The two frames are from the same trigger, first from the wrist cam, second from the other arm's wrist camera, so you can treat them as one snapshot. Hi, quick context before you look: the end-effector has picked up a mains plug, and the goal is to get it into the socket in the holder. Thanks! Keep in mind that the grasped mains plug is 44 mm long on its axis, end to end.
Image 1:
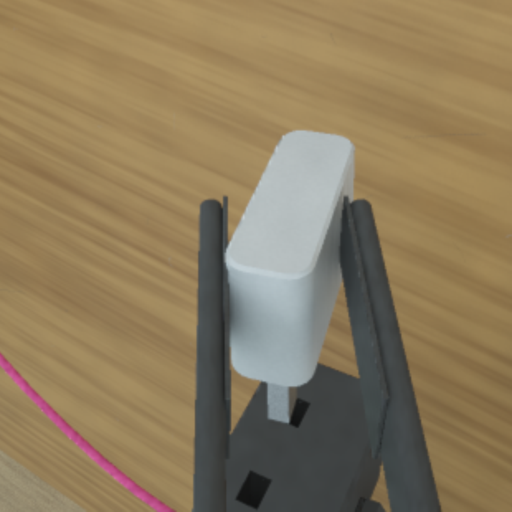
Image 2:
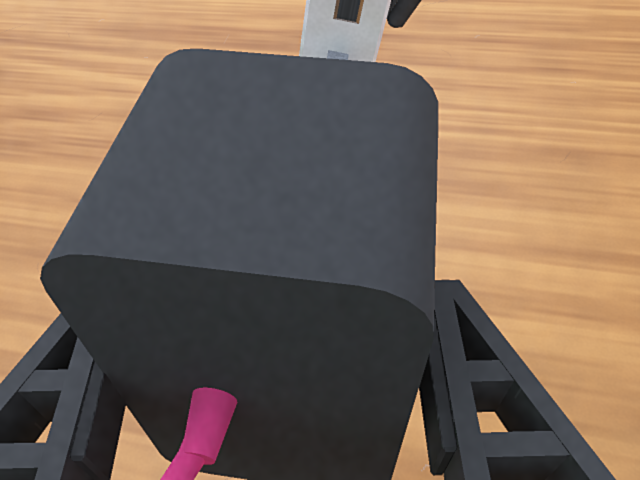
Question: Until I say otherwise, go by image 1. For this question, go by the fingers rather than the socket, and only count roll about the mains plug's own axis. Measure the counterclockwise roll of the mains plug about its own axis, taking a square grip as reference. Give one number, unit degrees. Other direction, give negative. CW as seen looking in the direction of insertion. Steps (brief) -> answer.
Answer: Across its tip, its midline runs from (287, 364) to (306, 368)
Square in the fingers, that would run from (287, 366) to (306, 366)
So it's rolled about 19° clockwise
Final answer: -19
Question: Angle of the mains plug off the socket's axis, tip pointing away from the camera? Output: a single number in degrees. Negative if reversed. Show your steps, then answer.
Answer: If it were straight, the mains plug would be seen about 40° from end-on
It's seen about 42° from end-on
Its back end leans 42 - 40 = 2° away from the camera, so its tip points towards the camera
Final answer: -2
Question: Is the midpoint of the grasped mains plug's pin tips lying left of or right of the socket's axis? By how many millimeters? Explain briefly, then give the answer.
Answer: Tip at (296, 366), socket at (274, 448)
Gap along the axis ≈ 30.3 mm
Pushed straight in, it lands at (294, 458)
Its miss has a component of 19.7 px right
Scale that way ≈ 4.49 px/mm
Offset = 19.7 / 4.49 = 4.4 mm
Final answer: Right, 4.4 mm
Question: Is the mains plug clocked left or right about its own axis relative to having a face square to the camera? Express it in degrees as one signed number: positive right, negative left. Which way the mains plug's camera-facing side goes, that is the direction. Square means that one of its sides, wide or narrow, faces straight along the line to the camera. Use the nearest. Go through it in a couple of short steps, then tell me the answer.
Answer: Across its tip, its midline runs from (287, 364) to (306, 368)
Square to the camera, that would run from (286, 366) to (306, 366)
So it's rolled about 15° left
Final answer: -15
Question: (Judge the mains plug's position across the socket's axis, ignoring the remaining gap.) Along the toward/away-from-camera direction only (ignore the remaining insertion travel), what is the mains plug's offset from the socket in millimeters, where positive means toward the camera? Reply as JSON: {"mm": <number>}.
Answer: {"mm": 2.2}
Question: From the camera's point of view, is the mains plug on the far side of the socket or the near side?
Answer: The near side
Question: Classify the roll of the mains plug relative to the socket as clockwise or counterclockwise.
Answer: Counterclockwise
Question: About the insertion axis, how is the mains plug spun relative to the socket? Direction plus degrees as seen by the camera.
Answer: CCW 9°
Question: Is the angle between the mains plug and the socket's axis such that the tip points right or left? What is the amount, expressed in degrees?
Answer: Right, 1°
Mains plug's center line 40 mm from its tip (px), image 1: (295, 210)
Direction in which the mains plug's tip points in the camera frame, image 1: [0.05, 0.88, 0.48]
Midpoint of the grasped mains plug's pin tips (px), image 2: (336, 68)
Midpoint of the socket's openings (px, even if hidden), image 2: (269, 202)
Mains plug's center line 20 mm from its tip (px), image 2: (346, 7)
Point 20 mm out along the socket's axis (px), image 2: (296, 106)
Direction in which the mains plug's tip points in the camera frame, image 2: [-0.11, 0.76, -0.64]
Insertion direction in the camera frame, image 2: [-0.14, 0.77, -0.62]
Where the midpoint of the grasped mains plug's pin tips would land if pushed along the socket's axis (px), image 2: (306, 204)
